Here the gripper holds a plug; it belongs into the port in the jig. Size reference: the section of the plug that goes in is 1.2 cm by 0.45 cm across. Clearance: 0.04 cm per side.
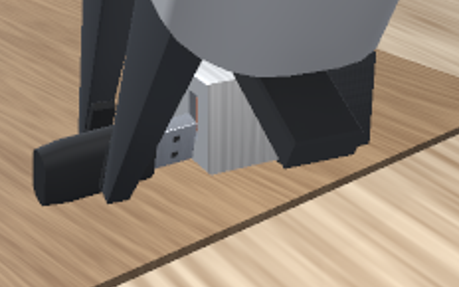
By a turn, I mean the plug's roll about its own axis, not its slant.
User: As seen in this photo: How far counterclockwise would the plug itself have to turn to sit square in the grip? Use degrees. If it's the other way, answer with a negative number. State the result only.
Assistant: -10
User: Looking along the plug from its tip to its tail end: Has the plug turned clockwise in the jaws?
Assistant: yes
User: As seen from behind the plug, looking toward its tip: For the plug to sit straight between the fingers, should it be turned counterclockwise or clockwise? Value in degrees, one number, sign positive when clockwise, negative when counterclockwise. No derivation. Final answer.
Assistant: 10
